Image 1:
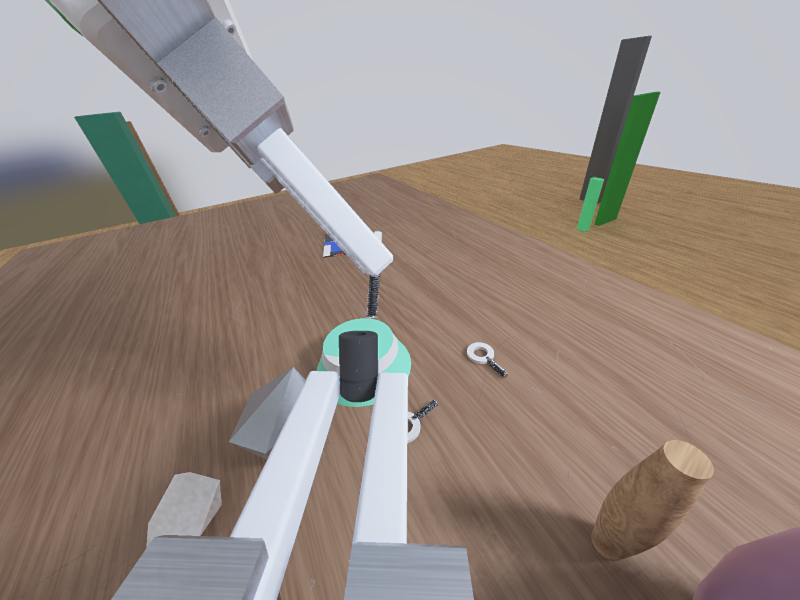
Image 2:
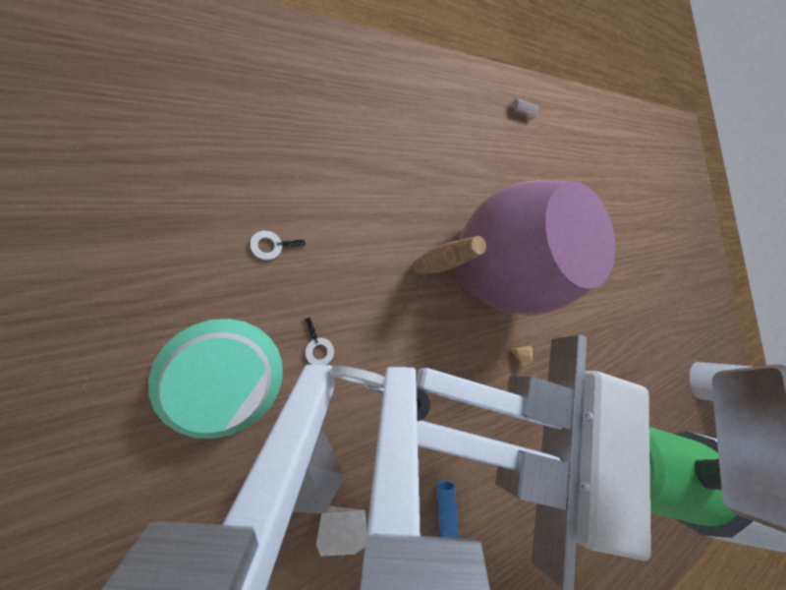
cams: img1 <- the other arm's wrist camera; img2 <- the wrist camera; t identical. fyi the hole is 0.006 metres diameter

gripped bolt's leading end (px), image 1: (371, 317)
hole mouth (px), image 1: (358, 334)
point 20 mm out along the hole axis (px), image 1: (357, 280)
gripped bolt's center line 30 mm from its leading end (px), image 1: (376, 249)
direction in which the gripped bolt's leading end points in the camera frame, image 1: [-0.06, 0.99, -0.16]
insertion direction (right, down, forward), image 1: [0.01, 0.99, 0.11]
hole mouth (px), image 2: (414, 404)
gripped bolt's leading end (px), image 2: (381, 387)
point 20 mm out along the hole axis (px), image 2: (415, 406)
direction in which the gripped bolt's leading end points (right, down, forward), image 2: [0.28, 0.42, 0.86]
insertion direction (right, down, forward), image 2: [0.04, 0.31, 0.95]
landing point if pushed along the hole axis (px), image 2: (381, 388)
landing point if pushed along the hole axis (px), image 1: (371, 325)

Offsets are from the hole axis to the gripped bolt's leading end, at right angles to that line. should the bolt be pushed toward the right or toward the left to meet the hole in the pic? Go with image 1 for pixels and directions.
toward the left

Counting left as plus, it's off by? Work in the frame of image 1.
-5 mm

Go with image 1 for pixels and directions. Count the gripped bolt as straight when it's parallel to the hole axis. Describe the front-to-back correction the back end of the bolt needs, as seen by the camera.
Leaning toward the camera

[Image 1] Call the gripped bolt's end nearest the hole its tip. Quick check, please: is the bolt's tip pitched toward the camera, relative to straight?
Yes

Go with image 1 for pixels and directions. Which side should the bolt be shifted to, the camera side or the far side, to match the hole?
The camera side, 15 mm.

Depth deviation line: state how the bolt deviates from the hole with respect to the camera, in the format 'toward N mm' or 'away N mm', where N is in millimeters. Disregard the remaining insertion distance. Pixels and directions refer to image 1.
away 15 mm
